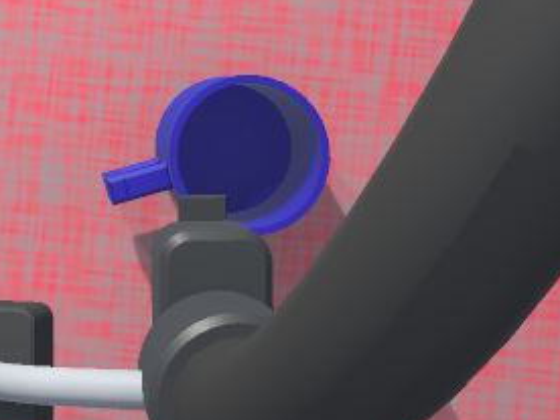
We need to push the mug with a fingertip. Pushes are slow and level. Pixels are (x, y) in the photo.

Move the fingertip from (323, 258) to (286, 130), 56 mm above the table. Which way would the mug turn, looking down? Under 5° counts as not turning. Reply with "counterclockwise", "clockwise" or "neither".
counterclockwise

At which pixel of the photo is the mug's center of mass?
(222, 154)

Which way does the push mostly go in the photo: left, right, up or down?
up
